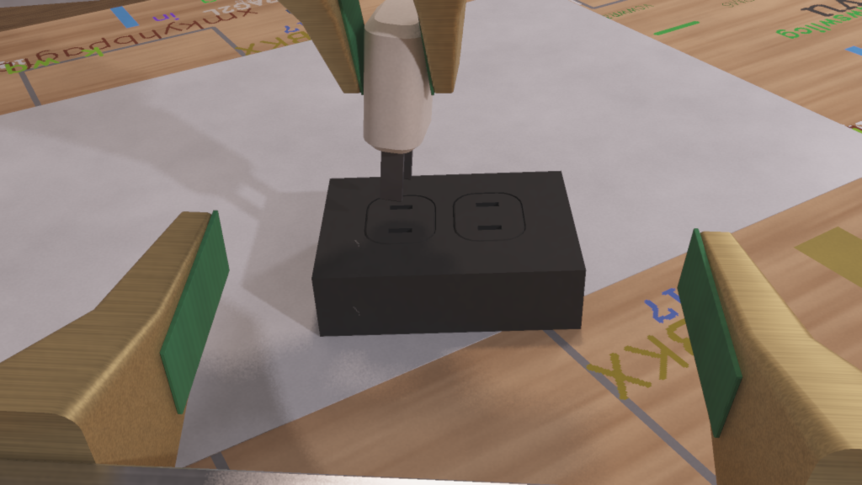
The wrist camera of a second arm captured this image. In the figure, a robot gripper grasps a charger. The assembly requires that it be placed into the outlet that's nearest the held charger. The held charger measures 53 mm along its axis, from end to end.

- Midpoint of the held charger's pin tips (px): [396, 188]
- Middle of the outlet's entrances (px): [400, 218]
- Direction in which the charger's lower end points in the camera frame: [-0.05, 0.82, 0.57]
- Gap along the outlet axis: 13.7 mm
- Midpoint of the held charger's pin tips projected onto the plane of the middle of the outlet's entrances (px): [398, 227]
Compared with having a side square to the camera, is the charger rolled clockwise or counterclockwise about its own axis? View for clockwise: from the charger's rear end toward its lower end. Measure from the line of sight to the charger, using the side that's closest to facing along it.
Clockwise
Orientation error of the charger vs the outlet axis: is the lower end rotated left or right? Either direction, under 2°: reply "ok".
Left
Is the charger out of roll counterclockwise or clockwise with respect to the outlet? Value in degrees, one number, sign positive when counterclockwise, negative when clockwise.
-10.7
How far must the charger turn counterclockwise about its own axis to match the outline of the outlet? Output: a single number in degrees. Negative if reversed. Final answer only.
+10.7
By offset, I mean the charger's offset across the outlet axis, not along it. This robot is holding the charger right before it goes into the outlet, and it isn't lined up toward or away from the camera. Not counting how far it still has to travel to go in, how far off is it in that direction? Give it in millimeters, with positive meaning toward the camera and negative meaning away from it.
+4.8 mm
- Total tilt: 5.2°
